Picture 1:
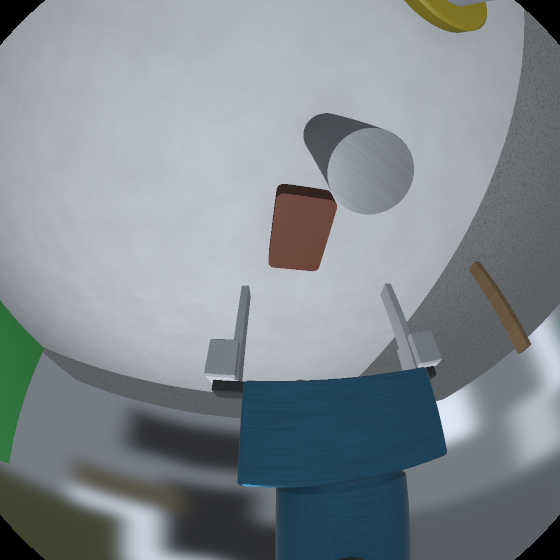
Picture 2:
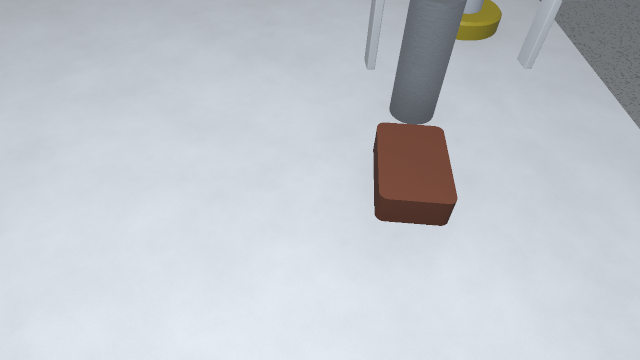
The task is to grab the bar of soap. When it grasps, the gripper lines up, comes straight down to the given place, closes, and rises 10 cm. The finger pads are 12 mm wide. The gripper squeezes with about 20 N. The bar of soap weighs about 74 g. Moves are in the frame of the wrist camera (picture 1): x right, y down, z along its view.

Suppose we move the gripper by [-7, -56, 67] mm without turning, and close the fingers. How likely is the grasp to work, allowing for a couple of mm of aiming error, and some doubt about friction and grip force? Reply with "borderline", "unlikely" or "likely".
likely

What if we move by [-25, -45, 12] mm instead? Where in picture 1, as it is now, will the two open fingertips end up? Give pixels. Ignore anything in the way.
[217, 227] and [341, 225]

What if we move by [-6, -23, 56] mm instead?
[251, 262] and [349, 262]

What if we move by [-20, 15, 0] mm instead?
[220, 313] and [355, 311]

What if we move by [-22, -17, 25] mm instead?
[225, 266] and [342, 265]
